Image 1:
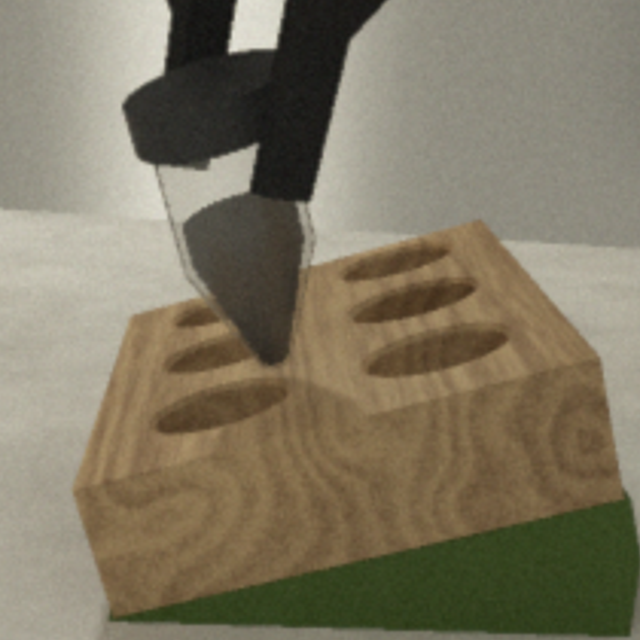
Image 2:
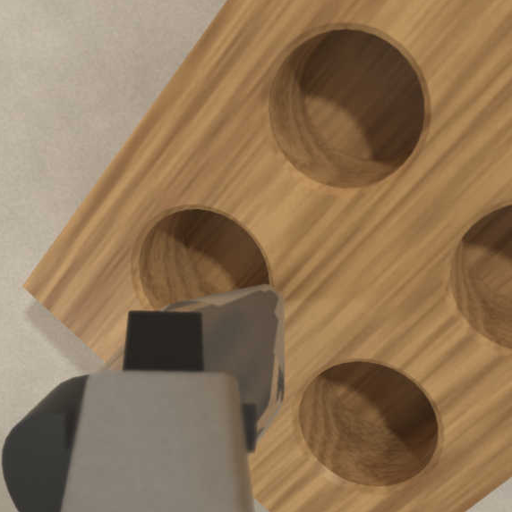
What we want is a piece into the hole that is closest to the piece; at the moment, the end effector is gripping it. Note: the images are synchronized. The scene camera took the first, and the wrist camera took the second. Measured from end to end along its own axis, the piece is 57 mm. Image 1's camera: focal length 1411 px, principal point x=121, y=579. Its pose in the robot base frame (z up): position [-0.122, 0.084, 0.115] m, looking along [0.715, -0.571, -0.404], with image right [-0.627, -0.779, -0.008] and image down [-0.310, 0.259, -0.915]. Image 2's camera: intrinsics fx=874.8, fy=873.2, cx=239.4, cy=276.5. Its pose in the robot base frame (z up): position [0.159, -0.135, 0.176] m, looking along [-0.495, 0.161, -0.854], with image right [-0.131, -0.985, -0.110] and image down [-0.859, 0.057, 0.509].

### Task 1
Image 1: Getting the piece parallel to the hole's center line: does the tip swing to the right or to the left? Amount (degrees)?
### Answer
0°

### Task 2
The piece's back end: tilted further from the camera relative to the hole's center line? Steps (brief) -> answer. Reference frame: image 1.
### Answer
If it were straight, the piece would be seen about 75° from end-on
It's seen about 64° from end-on
Its back end leans 75 - 64 = 11° nearer to the camera, so its tip points further from the camera
So: No

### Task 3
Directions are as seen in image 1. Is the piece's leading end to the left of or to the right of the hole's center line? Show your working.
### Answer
Tip at x=275, y=361, hole at x=220, y=404
Gap along the axis ≈ 3.4 mm
Pushed straight in, it lands at x=279, y=377
Its miss has a component of 64.8 px to the right
Scale that way ≈ 5.03 px/mm
Offset = 64.8 / 5.03 = 12.9 mm
So: Right

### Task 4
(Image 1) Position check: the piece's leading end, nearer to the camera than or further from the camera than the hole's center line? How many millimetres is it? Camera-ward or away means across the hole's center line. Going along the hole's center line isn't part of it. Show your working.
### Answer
Image 1: tip at x=275, y=361, hole at x=220, y=404
Image 2: tip at x=268, y=299, hole at x=200, y=278
Let g be the gap along the axis, d the offset away from image 1's camera, and s the offset to the right in image 1
s ≈ 12.9 mm
In image 1 it looks 5.2 mm out along the axis: 0.96 g + 0.27 d - 0.01 s = 5.2
In image 2 it looks -6.6 mm out along the axis: 0.5 g - 0.85 d - 0.15 s = -6.6
Solving: g = 3.4 mm, d = 7.5 mm
So: Further, 7.5 mm
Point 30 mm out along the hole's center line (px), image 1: x=179, y=258
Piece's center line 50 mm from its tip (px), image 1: x=215, y=121
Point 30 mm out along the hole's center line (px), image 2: x=132, y=341
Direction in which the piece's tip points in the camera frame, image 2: [0.43, -0.47, 0.77]
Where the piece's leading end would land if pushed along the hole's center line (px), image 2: x=273, y=293
